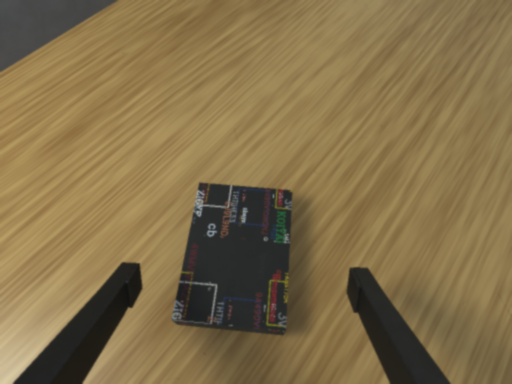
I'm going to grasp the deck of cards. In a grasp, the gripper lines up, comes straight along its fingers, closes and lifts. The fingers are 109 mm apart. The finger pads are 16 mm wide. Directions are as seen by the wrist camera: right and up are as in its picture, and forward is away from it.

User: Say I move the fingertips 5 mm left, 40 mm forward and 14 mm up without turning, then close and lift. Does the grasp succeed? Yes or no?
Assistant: Yes

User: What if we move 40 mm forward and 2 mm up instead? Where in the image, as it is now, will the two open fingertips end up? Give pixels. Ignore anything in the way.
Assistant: (162, 257) and (331, 261)
